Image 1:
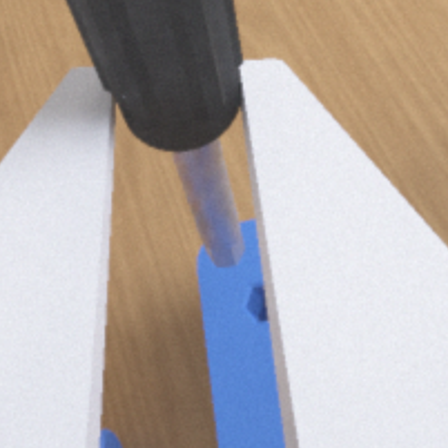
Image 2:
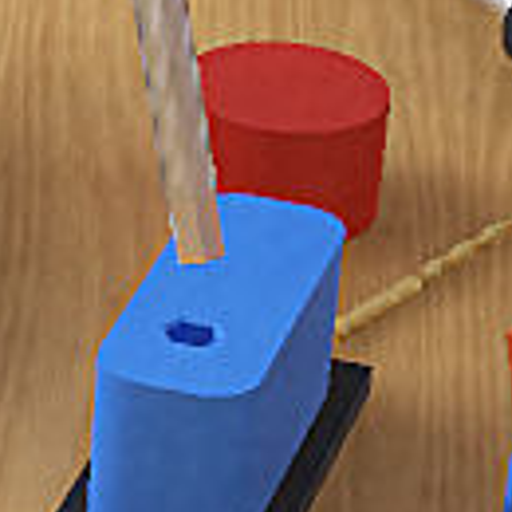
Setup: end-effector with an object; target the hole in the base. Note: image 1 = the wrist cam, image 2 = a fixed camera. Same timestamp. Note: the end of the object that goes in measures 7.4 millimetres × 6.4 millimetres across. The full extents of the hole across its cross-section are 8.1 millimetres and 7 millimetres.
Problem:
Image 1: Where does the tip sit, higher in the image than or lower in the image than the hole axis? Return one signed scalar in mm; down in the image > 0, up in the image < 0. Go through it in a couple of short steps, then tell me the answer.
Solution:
Tip at (225, 251), hole at (263, 302)
Gap along the axis ≈ 15.2 mm
Pushed straight in, it lands at (250, 274)
Its miss has a component of 28.7 px up in the image
Scale that way ≈ 5.0 px/mm
Offset = 28.7 / 5.0 = 5.7 mm
So: -5.7

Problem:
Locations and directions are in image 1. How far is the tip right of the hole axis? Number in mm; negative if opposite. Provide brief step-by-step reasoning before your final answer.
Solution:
Tip at (225, 251), hole at (263, 302)
Gap along the axis ≈ 15.2 mm
Pushed straight in, it lands at (250, 274)
Its miss has a component of 11.6 px left
Scale that way ≈ 4.84 px/mm
Offset = 11.6 / 4.84 = 2.4 mm
So: -2.4

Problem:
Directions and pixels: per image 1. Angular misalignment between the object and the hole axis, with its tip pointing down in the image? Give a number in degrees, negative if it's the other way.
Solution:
2

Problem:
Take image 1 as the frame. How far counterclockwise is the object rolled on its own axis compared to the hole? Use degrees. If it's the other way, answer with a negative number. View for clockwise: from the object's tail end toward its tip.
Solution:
-5
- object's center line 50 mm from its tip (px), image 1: (188, 122)
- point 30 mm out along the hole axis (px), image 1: (211, 255)
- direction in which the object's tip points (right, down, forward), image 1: [0.16, 0.56, 0.81]
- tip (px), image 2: (201, 256)
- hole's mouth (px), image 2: (193, 331)
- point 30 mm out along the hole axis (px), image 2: (208, 140)
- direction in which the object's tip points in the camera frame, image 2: [0.15, 0.82, 0.55]
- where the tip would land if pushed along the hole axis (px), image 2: (193, 352)

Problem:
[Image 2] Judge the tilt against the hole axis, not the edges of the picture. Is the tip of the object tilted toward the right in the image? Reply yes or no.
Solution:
yes

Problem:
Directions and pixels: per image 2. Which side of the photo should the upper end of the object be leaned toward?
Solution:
The right.
